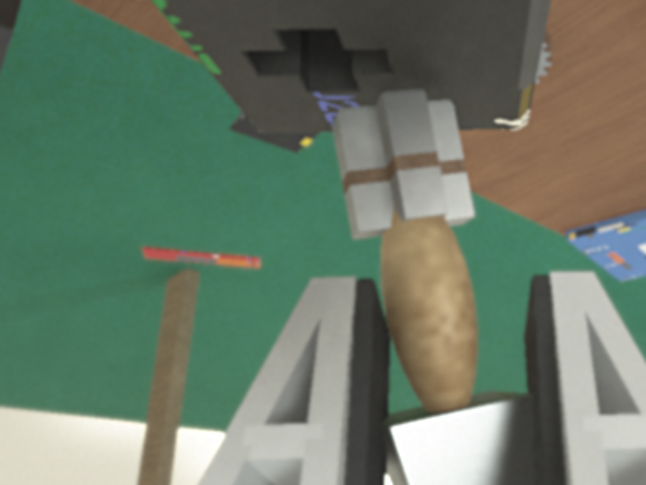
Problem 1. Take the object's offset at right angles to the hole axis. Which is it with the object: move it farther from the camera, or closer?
Move it closer to the camera, 5 mm.
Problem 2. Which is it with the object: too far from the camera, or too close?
Too far from the camera, 5 mm.
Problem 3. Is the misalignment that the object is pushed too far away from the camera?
Yes
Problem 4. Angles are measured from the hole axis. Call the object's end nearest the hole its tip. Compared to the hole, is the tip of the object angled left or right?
Left.
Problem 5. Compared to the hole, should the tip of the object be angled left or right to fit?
Right.
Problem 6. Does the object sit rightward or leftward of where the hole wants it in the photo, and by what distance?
Rightward, 8 mm
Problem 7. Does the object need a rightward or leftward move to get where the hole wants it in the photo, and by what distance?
Leftward, 8 mm
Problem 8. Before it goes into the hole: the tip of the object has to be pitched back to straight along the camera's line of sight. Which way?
Away from the lens
